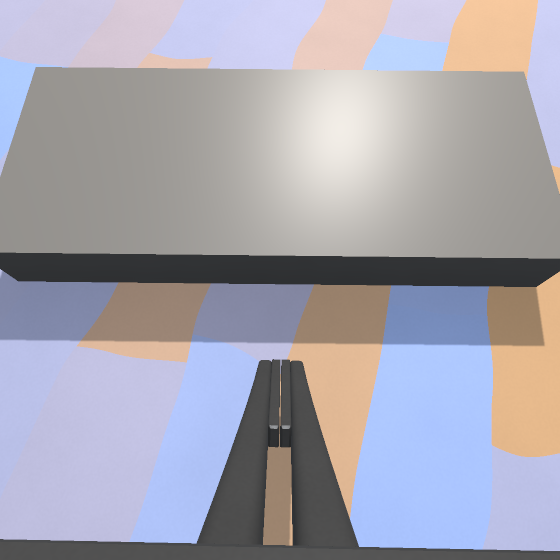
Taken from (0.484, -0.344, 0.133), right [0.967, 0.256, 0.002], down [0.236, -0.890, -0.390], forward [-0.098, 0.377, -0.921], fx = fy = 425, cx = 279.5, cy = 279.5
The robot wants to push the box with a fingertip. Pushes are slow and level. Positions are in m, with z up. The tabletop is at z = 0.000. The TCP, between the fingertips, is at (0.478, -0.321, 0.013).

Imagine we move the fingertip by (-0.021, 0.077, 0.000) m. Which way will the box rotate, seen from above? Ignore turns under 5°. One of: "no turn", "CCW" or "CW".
no turn

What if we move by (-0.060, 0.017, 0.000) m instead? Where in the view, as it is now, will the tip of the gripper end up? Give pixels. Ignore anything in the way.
(107, 265)

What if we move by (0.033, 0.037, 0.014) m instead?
(429, 260)
